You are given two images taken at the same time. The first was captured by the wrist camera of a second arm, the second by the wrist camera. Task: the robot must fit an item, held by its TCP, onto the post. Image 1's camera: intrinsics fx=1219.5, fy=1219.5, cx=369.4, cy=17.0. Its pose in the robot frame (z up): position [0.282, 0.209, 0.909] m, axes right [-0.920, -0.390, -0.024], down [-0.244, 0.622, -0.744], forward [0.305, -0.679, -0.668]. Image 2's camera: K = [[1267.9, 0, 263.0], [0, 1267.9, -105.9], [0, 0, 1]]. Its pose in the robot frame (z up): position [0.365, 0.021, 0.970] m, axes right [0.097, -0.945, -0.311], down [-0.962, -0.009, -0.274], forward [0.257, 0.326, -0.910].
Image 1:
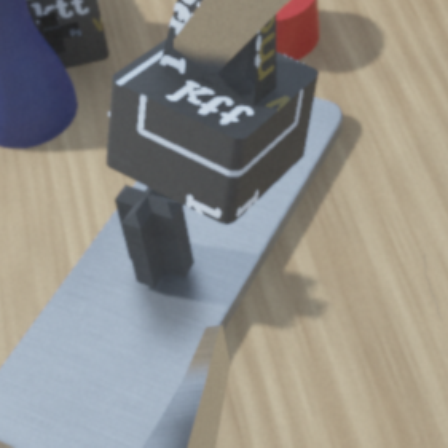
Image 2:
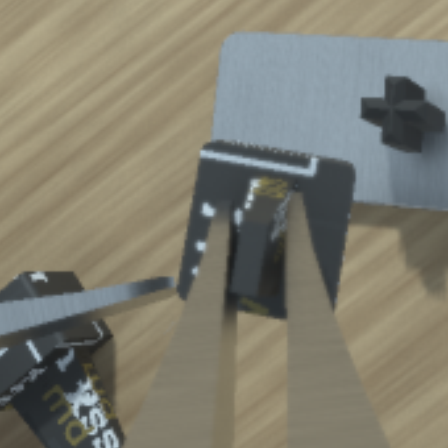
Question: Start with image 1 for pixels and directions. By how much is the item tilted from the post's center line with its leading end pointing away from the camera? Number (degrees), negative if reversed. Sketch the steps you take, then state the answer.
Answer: Leading end at (207, 159)
10 mm back along its center line: (213, 112)
If it were straight, that would be at (200, 119)
The difference has a component of 5.9 px farther from the camera
At about 4.26 px/mm, that's 5.9 / 4.26 = 1.4 mm
Its rear end leans asin(1.4 / 10) = 8° that way, so its leading end points closer to the camera
Final answer: -8

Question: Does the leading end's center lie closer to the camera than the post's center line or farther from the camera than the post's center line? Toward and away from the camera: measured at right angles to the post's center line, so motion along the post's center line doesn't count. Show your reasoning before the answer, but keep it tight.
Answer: Image 1: leading end at (207, 159), post at (146, 195)
Image 2: leading end at (273, 223), post at (391, 108)
Let g be the gap along the axis, d the offset away from image 1's camera, and s the offset to the right in image 1
s ≈ 12.3 mm
In image 1 it looks 3.5 mm out along the axis: 0.66 g + 0.75 d - 0.03 s = 3.5
In image 2 it looks 27.6 mm across the axis (down is positive): -0.89 d + 0.46 s = 27.6
Solving: g = 33.9 mm, d = -24.7 mm
Final answer: closer

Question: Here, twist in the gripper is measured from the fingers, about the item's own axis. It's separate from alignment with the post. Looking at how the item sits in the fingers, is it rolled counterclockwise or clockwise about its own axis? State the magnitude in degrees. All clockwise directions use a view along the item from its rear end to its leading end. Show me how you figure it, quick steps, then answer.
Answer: Across its leading end, its midline runs from (146, 130) to (270, 189)
Square in the fingers, that would run from (136, 140) to (278, 177)
So it's rolled about 16° clockwise
Final answer: clockwise, 16°

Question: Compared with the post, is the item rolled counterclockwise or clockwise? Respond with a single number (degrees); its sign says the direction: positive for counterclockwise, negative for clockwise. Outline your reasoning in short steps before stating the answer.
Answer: Across its leading end, its midline runs from (146, 130) to (270, 189)
Matched to the post, that would run from (143, 133) to (273, 185)
So it's rolled about 5° clockwise
Final answer: -5

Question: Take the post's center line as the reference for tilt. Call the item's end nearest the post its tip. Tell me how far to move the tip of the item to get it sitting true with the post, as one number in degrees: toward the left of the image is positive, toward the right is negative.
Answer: -14°

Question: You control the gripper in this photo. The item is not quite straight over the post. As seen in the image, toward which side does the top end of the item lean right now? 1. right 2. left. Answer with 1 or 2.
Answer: 1
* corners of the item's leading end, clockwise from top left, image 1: (100, 165), (188, 98), (308, 153), (229, 229)
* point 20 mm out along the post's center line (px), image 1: (131, 128)
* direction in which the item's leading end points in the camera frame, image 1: [-0.17, 0.85, 0.50]
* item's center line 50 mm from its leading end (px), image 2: (250, 256)
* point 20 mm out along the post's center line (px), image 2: (368, 95)
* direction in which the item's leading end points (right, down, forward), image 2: [0.07, 0.17, 0.98]
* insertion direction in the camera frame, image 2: [0.31, 0.27, 0.91]
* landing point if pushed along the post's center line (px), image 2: (324, 229)
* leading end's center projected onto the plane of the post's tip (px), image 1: (227, 277)

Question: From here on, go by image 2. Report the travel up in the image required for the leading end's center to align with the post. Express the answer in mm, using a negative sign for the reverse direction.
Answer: 23.6

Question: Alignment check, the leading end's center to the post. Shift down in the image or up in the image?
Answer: up

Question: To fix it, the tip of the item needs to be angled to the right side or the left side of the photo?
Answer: It needs to be angled to the right side.
